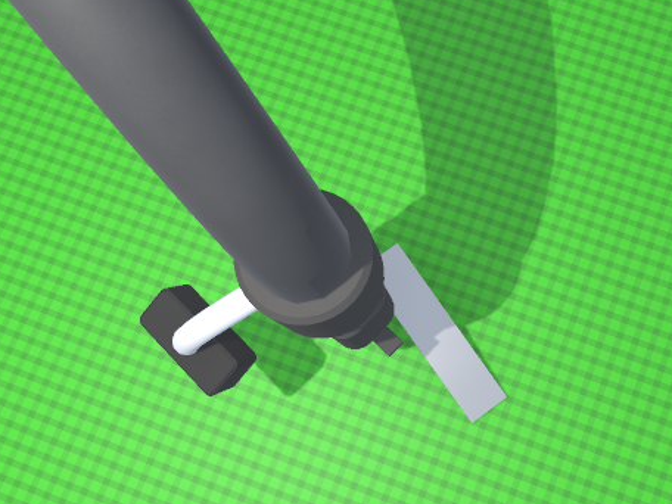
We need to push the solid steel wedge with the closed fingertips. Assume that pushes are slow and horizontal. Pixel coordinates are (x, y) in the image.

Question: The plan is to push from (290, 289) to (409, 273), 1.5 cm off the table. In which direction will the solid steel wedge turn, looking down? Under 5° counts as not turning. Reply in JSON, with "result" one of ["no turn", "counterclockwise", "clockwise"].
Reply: {"result": "clockwise"}
